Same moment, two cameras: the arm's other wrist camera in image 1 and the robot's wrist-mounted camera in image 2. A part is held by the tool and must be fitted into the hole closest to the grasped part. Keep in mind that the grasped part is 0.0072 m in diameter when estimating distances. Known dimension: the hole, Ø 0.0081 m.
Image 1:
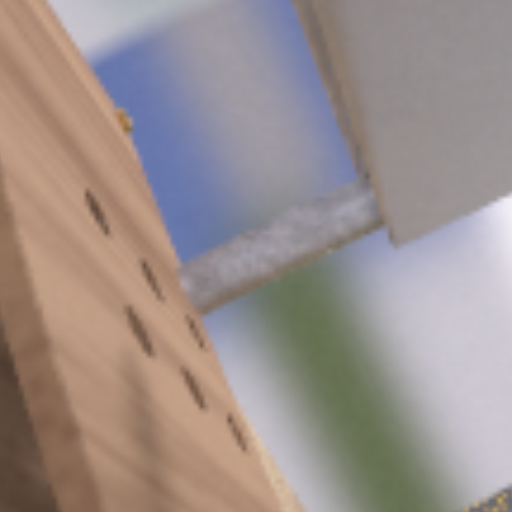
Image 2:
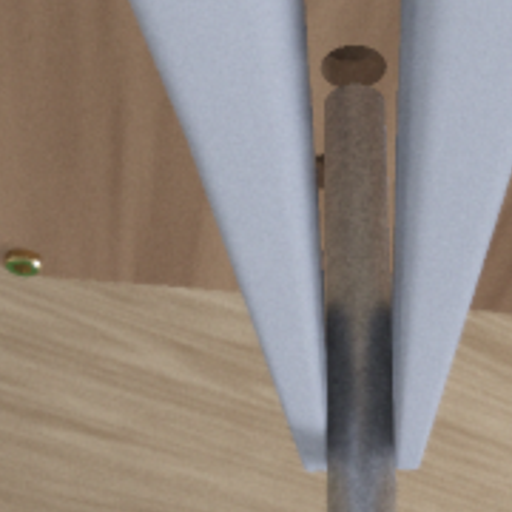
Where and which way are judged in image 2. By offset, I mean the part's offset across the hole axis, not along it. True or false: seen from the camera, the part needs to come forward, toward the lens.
False

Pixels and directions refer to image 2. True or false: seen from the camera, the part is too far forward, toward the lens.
True
